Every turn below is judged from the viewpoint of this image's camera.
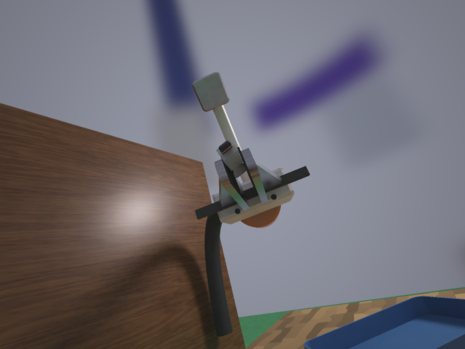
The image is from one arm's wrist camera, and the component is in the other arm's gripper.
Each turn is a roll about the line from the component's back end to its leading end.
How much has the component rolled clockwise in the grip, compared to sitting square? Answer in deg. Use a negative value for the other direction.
-16.9
